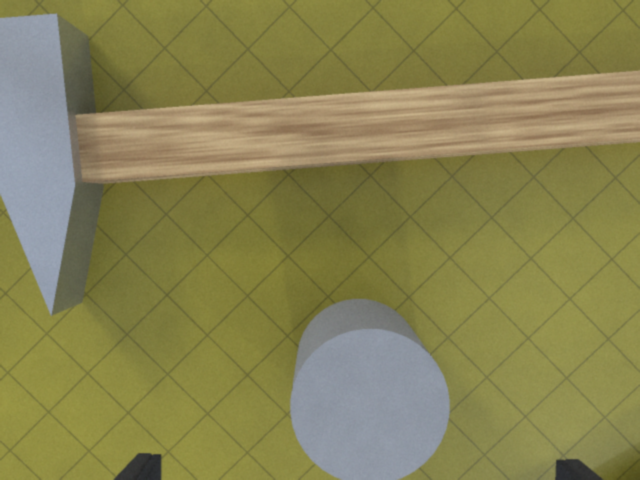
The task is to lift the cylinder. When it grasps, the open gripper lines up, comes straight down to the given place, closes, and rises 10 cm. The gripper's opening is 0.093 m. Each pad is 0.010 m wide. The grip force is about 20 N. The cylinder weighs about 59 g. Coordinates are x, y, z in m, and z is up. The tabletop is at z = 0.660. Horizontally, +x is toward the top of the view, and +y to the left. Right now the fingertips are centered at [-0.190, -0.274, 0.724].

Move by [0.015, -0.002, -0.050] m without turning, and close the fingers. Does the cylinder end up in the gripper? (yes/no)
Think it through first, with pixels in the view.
Open fingertips: [209, 355] and [497, 359]
Their height above the table: 0.014 m
Way in: clear.
The fingers overlap it by 0.032 m from their tips.
Width at the pads: 0.041 m
Once gripped, the pads press on it head-on.
Weight: about 59 g
Center of mass: [363, 380], 0.005 m horizontally from the middle of where it's gripped
The pads can hold that.
Answer: yes

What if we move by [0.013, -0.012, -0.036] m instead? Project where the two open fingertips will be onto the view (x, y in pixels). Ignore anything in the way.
[236, 376] and [547, 380]
